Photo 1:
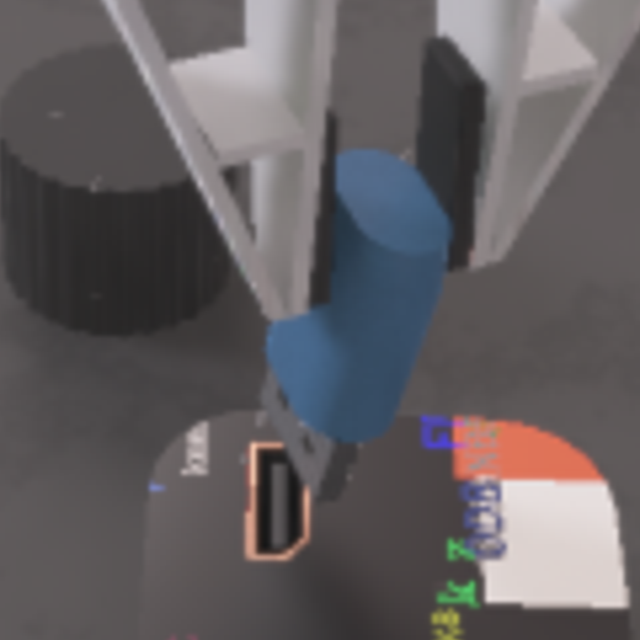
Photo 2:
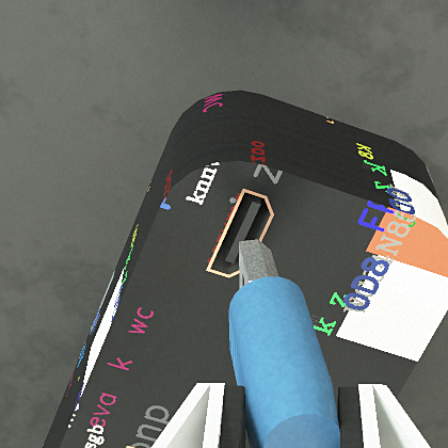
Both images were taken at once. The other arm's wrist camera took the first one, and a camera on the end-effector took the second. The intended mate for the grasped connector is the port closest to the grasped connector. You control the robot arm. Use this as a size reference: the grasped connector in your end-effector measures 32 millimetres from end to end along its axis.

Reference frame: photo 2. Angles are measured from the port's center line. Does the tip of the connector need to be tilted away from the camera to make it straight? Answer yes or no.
yes
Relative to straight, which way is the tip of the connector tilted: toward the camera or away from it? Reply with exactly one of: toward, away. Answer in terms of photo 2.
toward
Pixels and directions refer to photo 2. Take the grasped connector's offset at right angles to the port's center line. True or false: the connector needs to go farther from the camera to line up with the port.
False
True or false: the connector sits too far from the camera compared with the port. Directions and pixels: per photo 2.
True
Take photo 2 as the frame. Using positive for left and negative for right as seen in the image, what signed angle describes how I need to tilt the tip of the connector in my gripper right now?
-9°
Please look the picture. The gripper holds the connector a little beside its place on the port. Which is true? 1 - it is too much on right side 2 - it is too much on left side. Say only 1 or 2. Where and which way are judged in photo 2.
1
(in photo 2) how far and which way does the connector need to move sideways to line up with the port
1.8 mm left
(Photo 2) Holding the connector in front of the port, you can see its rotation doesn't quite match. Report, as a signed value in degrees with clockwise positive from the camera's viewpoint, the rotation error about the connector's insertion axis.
-22 degrees
